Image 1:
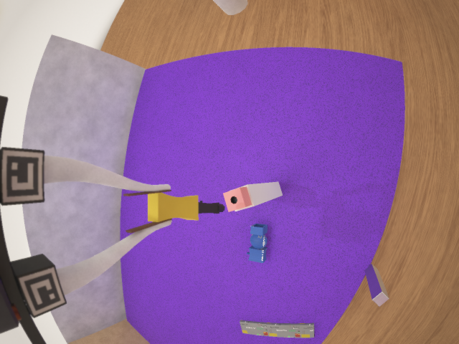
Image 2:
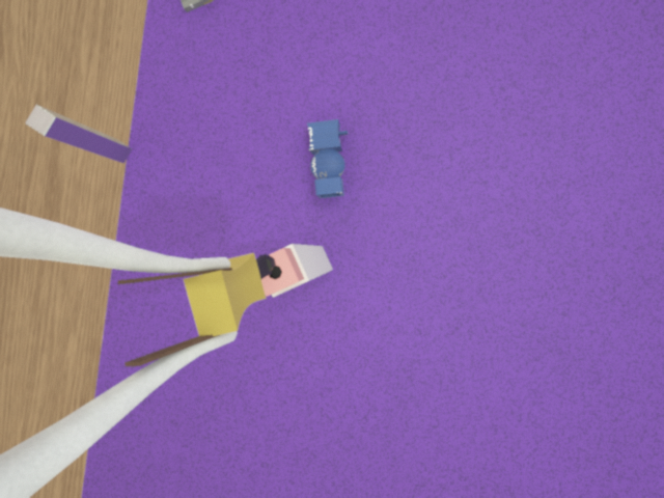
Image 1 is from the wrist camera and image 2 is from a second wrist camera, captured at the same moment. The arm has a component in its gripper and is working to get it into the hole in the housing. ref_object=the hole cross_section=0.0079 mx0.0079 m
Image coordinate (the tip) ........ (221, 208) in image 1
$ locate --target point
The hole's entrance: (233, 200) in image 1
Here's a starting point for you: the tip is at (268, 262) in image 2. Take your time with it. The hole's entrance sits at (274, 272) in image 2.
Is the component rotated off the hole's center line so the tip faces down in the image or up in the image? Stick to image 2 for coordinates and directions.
Up
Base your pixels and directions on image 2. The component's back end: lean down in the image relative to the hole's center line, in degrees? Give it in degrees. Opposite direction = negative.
8
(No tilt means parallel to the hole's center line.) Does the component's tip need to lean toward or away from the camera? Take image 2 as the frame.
It needs to lean toward the camera.
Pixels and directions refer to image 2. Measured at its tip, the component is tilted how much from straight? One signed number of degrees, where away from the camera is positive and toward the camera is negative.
+2°
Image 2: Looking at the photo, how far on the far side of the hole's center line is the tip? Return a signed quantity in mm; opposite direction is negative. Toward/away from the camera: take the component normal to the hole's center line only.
-2.8
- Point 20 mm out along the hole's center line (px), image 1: (223, 202)
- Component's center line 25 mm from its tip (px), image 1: (204, 208)
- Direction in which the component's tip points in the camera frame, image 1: [0.54, 0.14, 0.83]
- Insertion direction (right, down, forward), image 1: [0.51, 0.00, 0.86]
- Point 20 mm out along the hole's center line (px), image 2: (264, 274)
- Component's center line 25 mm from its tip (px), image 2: (255, 272)
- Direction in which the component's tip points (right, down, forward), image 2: [0.02, -0.11, 0.99]
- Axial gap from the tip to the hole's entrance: 20.1 mm
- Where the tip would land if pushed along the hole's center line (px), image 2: (278, 261)
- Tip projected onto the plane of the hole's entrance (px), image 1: (231, 205)
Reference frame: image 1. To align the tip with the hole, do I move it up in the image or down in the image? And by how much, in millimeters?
Up, 4.8 mm
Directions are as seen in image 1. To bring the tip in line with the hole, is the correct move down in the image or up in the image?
Up
